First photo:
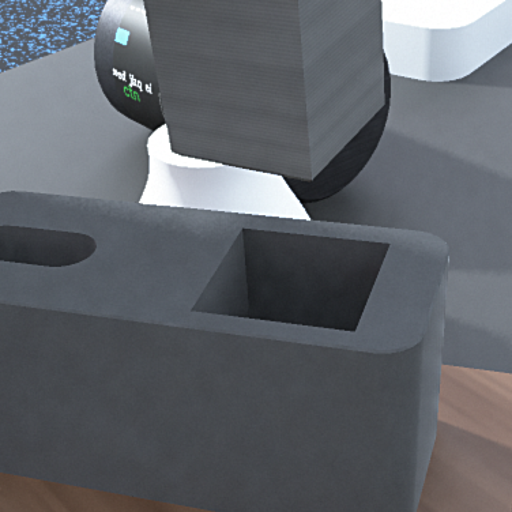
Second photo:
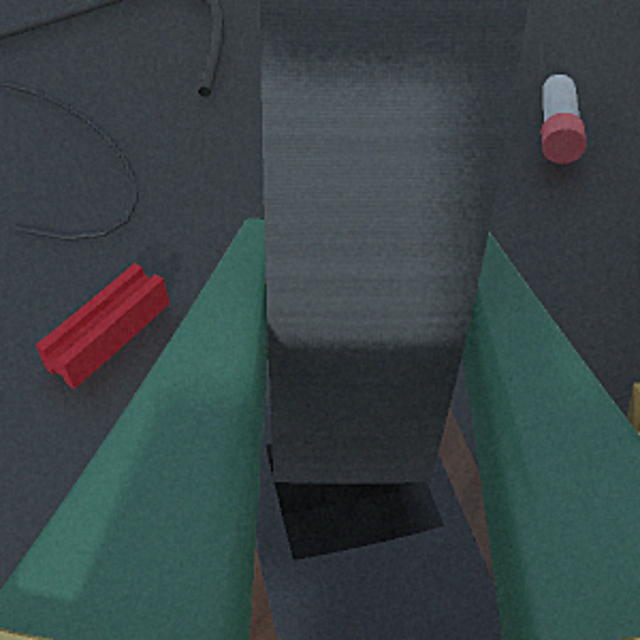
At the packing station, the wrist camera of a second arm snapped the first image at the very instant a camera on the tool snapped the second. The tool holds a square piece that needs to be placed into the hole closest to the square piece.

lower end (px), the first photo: (279, 134)
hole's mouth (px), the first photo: (294, 275)
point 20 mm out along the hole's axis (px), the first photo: (290, 184)
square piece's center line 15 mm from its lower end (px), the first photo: (271, 53)
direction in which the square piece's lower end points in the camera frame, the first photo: [0.10, 0.73, 0.68]
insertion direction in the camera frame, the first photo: [0.06, 0.77, 0.64]
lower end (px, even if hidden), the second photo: (350, 426)
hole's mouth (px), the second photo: (351, 486)
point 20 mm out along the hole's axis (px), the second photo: (348, 444)
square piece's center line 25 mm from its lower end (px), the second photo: (357, 356)
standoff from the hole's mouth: 29.8 mm
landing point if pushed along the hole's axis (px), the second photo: (353, 491)
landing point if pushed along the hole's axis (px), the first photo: (286, 275)
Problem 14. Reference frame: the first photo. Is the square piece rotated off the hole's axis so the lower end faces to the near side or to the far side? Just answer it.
far side
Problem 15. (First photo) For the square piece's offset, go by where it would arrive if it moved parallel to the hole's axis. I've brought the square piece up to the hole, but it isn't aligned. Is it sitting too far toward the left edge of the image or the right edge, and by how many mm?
The left edge, 1.5 mm
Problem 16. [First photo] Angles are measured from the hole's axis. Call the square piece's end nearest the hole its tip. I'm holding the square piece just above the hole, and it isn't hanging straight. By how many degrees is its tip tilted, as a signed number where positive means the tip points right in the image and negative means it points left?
3°
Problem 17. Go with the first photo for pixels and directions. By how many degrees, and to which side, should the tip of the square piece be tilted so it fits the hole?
3° to the left
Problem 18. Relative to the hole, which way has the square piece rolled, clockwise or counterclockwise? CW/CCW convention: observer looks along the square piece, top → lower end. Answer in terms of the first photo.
clockwise
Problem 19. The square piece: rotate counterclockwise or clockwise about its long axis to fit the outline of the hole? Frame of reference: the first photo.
counterclockwise
